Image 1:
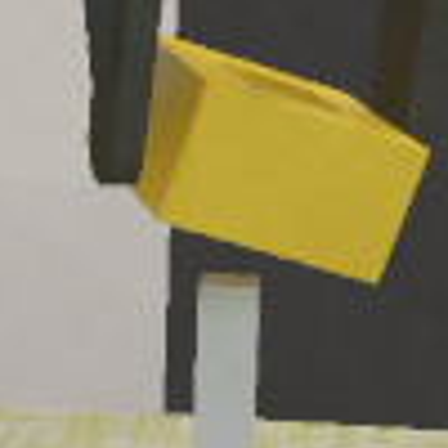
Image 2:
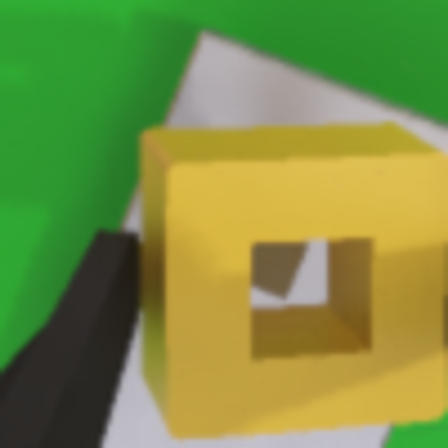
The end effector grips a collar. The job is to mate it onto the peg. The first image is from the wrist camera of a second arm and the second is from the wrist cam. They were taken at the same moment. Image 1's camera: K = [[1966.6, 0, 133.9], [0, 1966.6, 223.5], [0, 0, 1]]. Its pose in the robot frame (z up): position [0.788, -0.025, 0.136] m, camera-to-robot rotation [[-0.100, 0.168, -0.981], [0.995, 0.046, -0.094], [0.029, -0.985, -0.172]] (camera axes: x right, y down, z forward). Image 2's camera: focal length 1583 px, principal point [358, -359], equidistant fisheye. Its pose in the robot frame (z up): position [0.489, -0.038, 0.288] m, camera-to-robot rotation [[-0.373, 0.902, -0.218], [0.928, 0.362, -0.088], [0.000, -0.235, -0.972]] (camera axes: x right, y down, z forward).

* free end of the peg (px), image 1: [230, 280]
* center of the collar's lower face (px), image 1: [233, 217]
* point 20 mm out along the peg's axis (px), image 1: [235, 135]
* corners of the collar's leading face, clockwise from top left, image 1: [96, 152], [299, 213], [381, 286], [157, 222]
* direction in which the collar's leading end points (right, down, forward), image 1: [-0.34, 0.92, 0.21]
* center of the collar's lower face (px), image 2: [272, 253]
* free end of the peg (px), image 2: [268, 261]
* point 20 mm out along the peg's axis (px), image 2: [258, 286]
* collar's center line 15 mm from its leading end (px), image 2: [302, 288]
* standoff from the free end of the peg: 8.3 mm
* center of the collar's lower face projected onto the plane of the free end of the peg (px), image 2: [275, 244]
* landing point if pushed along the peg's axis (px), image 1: [231, 276]
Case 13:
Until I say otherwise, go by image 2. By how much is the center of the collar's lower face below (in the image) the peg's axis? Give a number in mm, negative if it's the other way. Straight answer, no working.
-2.3
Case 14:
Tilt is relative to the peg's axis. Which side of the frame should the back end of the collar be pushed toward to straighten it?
Left
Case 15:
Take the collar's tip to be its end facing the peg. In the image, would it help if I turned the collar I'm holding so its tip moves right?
Yes
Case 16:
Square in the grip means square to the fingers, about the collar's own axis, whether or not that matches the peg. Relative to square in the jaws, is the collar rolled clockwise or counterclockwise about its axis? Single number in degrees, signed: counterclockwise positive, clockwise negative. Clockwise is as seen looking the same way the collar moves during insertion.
-1.2
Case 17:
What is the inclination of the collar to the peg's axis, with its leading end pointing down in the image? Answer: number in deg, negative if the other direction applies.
-7.6
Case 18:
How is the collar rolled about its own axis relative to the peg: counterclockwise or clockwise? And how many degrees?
counterclockwise, 21.9°
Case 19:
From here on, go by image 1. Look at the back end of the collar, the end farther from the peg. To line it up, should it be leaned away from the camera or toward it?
Away
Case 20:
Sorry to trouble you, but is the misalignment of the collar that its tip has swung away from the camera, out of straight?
Yes
